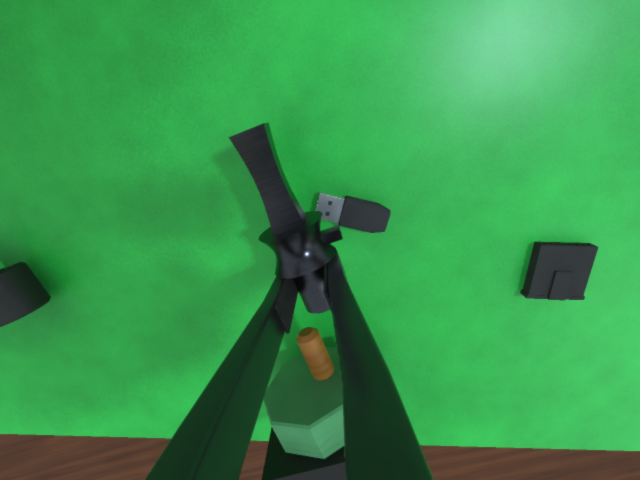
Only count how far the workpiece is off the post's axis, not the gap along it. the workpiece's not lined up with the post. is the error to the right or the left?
to the right

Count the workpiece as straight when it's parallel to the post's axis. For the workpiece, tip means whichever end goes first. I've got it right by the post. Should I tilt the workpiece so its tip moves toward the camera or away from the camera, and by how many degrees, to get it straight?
Tip toward the camera, 2°

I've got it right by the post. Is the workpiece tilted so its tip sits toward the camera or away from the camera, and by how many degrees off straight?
Tip away from the camera, 2°

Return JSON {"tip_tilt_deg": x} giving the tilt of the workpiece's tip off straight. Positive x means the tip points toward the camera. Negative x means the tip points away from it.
{"tip_tilt_deg": -2}

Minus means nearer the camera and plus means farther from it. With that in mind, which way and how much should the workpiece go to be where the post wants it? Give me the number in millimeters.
+2.9 mm

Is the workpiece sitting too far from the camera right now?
No

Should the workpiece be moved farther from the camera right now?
Yes
